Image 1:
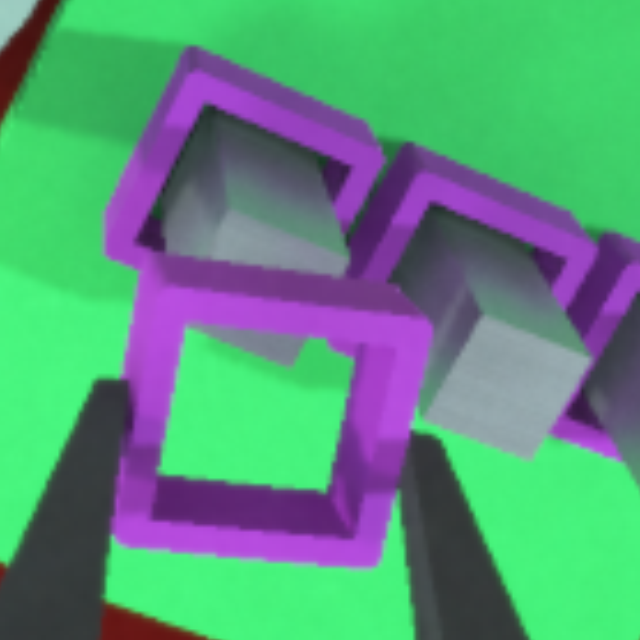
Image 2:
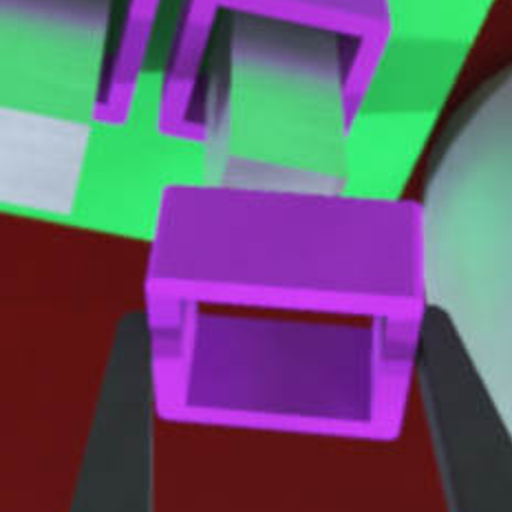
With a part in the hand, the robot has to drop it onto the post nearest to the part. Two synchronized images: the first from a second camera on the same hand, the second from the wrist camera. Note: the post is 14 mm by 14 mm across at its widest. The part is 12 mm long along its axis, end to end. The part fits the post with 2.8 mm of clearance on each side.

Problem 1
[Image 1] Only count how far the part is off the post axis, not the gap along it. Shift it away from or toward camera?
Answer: Toward
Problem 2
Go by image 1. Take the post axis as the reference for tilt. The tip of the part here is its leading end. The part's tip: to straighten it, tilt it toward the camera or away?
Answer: Toward, by 5.4°.
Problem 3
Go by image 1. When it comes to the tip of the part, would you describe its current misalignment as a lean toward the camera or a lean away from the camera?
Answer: Away
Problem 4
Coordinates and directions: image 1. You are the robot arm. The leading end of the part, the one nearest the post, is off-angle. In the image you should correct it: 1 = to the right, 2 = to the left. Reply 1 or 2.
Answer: 1
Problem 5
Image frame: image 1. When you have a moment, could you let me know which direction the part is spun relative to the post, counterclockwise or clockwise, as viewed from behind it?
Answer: Counterclockwise
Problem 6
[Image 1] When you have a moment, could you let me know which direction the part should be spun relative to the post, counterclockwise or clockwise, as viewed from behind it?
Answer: Clockwise
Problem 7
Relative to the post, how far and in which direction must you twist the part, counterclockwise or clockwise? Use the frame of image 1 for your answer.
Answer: Twist it 14.3° clockwise.
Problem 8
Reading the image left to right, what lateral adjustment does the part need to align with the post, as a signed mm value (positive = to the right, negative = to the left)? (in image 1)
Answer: +3 mm
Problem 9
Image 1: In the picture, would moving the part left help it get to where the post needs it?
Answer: No
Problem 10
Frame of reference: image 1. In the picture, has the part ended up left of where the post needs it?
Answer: Yes
